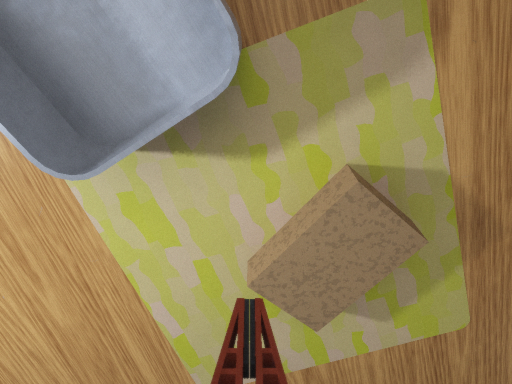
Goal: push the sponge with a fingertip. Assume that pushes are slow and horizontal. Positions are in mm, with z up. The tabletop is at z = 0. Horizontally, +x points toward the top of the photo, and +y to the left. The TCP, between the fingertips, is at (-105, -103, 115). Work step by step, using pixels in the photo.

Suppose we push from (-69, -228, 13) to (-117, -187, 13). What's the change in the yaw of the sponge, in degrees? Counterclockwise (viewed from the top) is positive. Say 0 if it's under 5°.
Center of mass: (331, 252)
Path: (444, 148) to (371, 214)
The line of the push goes through the center of mass.
That leaves almost no lever to turn it.
Answer: 0
